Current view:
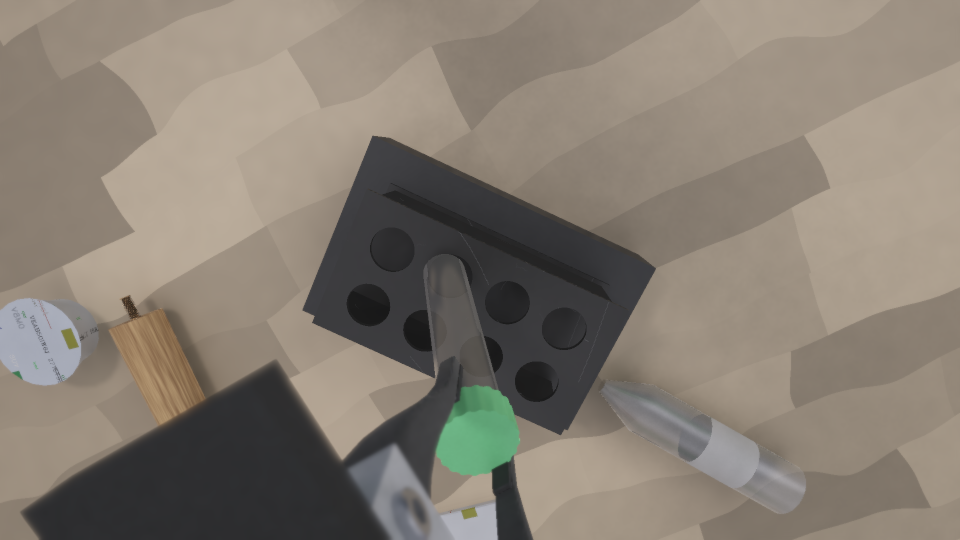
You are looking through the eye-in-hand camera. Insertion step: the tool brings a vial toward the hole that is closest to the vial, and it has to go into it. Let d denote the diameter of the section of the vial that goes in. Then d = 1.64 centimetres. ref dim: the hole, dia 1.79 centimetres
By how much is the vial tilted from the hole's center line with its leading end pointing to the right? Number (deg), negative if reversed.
-11
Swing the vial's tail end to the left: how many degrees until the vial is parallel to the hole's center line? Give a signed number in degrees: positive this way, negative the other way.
11
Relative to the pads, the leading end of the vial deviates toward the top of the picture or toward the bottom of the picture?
Up
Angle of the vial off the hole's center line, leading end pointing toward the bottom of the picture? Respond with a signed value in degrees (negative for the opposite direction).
-14
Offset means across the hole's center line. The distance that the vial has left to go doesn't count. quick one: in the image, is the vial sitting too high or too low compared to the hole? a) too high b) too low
a
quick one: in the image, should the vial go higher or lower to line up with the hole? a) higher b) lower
b
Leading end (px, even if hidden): [444, 271]
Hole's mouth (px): [450, 276]
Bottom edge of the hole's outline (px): [450, 298]
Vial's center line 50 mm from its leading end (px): [457, 341]
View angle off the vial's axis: 26 deg
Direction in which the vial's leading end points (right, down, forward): [-0.14, -0.43, 0.89]
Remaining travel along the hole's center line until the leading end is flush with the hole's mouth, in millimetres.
Can't tell exactly when looking along the axis: roughly 0 to 10 mm. A side view would help.
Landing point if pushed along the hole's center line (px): [444, 270]
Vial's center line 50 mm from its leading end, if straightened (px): [424, 306]
